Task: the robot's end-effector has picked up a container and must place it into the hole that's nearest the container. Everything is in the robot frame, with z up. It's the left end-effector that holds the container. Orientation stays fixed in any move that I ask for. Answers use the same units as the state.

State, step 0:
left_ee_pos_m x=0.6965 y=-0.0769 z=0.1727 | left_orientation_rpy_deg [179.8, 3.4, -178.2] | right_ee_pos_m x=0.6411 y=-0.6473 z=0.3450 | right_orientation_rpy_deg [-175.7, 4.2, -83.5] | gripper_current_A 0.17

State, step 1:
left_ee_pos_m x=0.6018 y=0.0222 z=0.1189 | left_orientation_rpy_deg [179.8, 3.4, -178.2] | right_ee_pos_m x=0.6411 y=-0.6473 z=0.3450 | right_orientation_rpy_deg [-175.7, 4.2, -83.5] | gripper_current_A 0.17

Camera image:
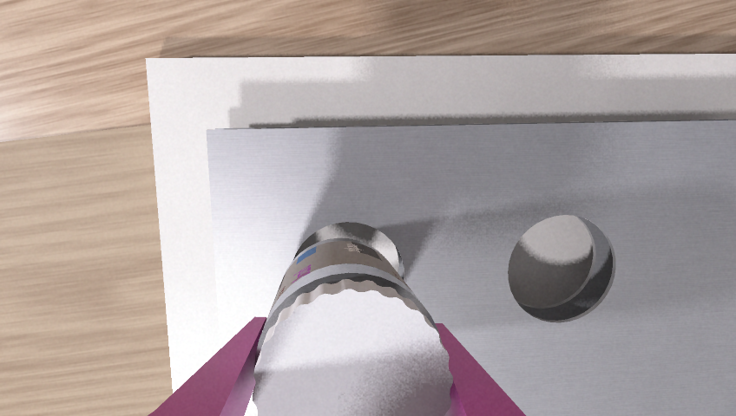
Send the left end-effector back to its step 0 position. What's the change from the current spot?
x=0.0947 y=-0.0991 z=0.0538
